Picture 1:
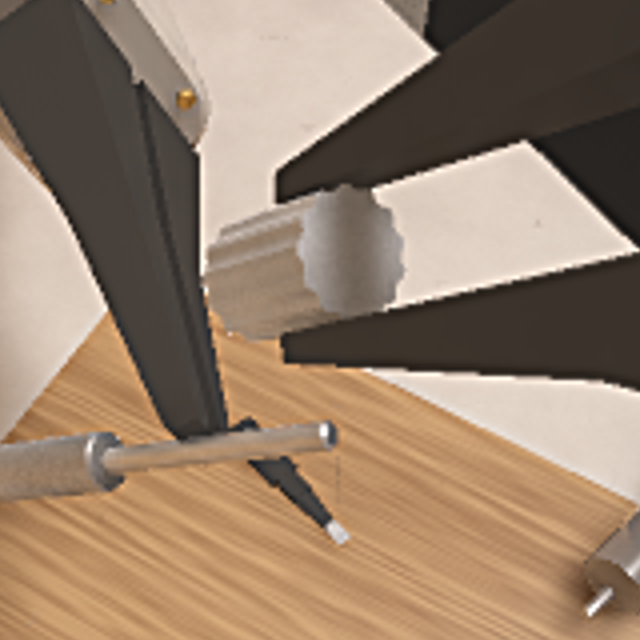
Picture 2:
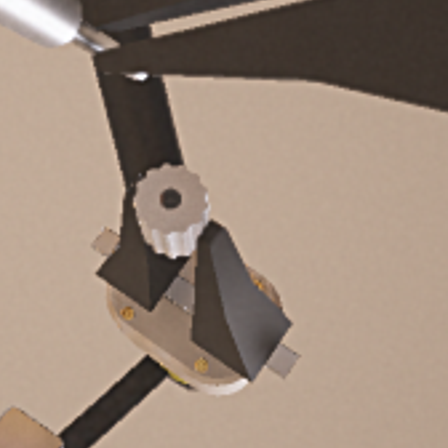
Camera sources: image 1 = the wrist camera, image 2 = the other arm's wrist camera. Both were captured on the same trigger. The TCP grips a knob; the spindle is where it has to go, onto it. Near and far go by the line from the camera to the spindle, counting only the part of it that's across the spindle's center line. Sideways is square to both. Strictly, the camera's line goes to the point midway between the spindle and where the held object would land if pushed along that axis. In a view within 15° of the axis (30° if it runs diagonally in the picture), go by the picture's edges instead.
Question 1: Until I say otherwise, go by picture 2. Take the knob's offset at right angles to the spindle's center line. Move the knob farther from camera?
Yes

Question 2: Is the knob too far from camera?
No

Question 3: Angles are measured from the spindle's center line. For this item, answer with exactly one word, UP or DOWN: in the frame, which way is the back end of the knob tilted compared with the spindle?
DOWN

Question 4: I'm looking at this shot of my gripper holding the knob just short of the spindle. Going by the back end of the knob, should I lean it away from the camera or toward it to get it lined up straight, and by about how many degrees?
Toward the camera, 5°

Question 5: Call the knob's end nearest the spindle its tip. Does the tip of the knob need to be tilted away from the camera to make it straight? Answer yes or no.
yes
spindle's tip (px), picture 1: x=332, y=435
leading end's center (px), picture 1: x=253, y=280
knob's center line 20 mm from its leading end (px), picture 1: x=340, y=257
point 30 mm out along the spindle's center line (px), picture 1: x=506, y=415
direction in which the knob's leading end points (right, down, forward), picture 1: [-0.53, -0.01, 0.85]
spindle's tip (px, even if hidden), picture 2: x=139, y=70
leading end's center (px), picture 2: x=170, y=198
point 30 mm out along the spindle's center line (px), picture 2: x=173, y=91
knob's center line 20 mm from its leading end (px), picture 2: x=175, y=222
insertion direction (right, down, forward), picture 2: [-0.43, -0.06, -0.90]
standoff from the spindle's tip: 0.31 cm
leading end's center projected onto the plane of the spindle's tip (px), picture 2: x=166, y=198
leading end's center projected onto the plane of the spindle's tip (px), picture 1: x=237, y=284
